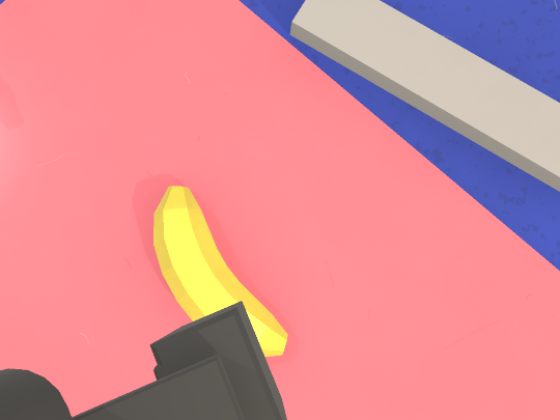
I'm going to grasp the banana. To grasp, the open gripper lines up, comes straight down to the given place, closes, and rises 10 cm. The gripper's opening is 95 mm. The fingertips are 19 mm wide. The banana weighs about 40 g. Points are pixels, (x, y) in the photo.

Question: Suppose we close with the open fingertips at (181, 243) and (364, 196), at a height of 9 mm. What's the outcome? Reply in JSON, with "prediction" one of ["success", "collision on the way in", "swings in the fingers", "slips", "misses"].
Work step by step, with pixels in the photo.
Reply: Way in: a finger hits the banana at (182, 260).
Answer: {"prediction": "collision on the way in"}
